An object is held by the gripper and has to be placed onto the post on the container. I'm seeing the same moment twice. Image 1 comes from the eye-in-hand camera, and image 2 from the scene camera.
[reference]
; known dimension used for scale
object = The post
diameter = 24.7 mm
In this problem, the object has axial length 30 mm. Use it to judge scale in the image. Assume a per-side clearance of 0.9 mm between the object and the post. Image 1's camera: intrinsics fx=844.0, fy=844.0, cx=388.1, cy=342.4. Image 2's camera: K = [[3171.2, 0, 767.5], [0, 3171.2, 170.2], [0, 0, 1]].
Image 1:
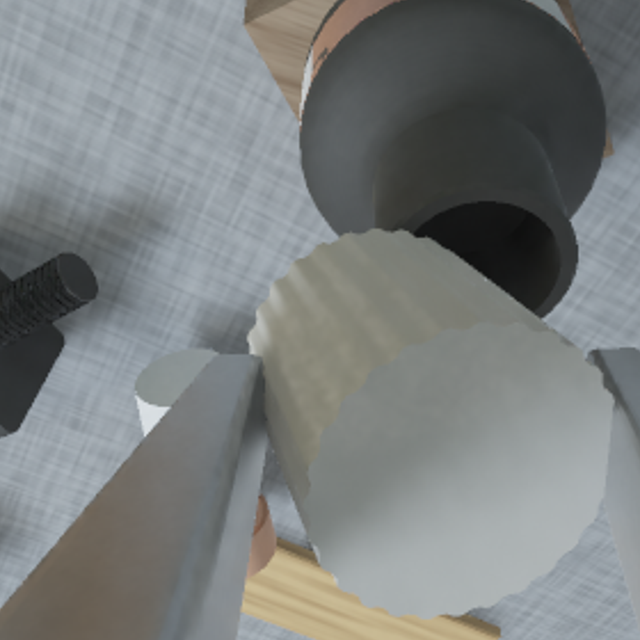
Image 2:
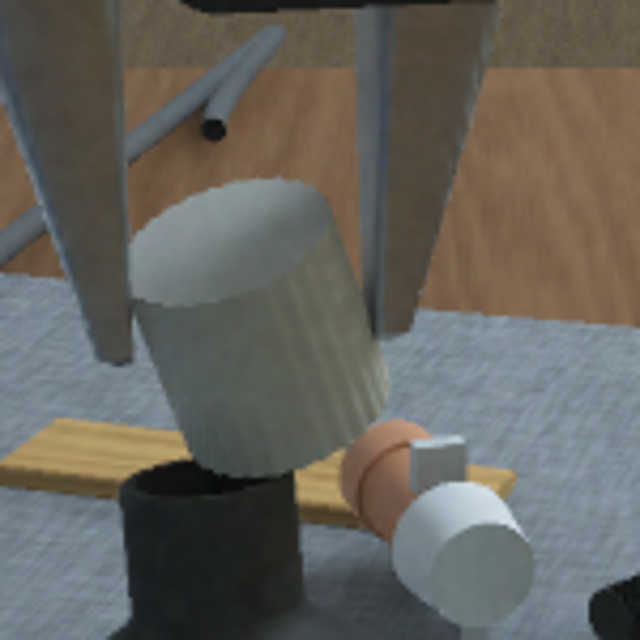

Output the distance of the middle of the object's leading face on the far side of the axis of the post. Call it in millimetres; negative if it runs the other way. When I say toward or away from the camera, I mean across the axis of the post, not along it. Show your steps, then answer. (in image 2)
Image 2: leading end at (288, 410), post at (206, 476)
Image 1: leading end at (372, 351), post at (478, 271)
Let g be the gap along the axis, d the offset away from image 2's camera, and s the offset to the right in image 2
s ≈ 12.3 mm
In image 2 it looks 8.3 mm out along the axis: 0.97 g + 0.26 d = 8.3
In image 1 it looks 6.7 mm out along the axis: 0.62 g + 0.73 d - 0.28 s = 6.7
Solving: g = 6.3 mm, d = 8.6 mm
So: 8.6
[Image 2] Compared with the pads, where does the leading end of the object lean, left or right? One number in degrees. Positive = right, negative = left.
18
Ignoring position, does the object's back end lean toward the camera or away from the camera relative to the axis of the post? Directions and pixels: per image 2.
Toward
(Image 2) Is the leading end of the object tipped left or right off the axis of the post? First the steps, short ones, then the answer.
Leading end at (288, 410)
30 mm back along its center line: (225, 242)
If it were straight, that would be at (270, 206)
The difference has a component of 48.0 px left
At about 7.17 px/mm, that's 48.0 / 7.17 = 6.7 mm
Its back end leans asin(6.7 / 30) = 13° that way, so its leading end points right
So: Right
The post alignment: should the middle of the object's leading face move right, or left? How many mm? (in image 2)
Left, 12.3 mm
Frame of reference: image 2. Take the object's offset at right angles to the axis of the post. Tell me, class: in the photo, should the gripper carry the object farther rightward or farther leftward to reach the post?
It should carry it farther leftward.
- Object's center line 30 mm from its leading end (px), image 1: (468, 478)
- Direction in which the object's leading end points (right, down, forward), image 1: [-0.31, -0.38, 0.87]
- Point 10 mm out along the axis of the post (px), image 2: (200, 408)
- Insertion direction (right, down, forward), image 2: [0.06, 0.98, 0.18]
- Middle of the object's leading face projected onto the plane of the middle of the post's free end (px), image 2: (291, 452)
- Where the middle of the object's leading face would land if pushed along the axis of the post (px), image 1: (370, 317)
